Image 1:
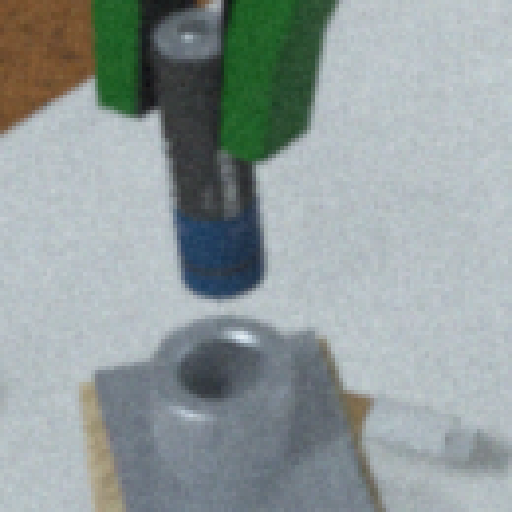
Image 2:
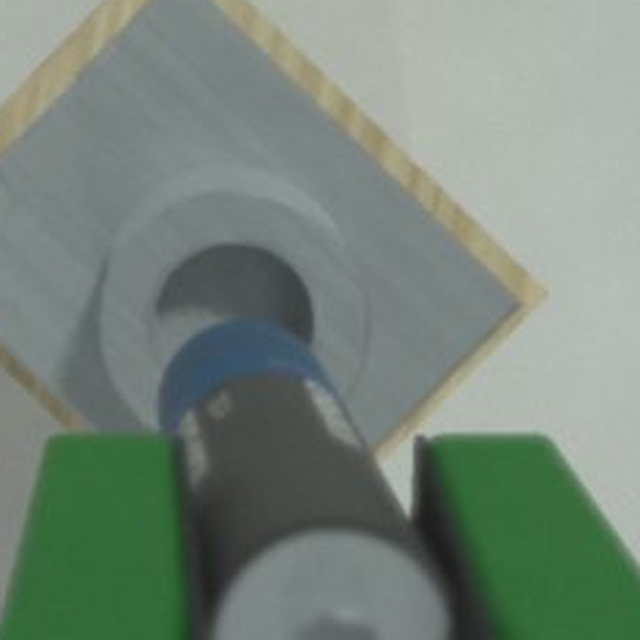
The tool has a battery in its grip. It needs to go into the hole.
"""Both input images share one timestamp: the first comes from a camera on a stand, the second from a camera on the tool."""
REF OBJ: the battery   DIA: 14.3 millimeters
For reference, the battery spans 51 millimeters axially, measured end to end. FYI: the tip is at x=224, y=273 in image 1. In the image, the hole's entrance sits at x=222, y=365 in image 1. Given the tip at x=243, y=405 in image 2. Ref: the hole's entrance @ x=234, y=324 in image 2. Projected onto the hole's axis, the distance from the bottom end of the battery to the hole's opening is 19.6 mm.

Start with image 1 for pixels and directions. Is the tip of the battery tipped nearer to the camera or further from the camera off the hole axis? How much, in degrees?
Nearer, 2°
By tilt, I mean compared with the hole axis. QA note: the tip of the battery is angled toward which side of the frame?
Right
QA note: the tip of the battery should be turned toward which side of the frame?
Left
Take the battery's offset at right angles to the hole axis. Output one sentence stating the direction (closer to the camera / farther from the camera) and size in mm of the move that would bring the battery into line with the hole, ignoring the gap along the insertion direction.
Move it 2 mm closer to the camera.
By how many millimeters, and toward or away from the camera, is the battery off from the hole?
2 mm away from the camera.
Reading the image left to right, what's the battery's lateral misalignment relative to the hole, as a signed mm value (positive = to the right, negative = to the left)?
+1 mm
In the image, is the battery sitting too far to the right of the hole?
Yes
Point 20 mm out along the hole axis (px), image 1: x=216, y=279
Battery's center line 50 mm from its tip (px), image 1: x=194, y=33
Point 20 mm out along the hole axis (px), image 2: x=244, y=379
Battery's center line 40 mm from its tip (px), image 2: x=308, y=583
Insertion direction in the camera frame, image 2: [0.04, -0.02, 1.00]
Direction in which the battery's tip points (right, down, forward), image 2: [-0.01, -0.02, 1.00]
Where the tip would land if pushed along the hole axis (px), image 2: x=234, y=349
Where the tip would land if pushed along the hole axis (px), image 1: x=230, y=357
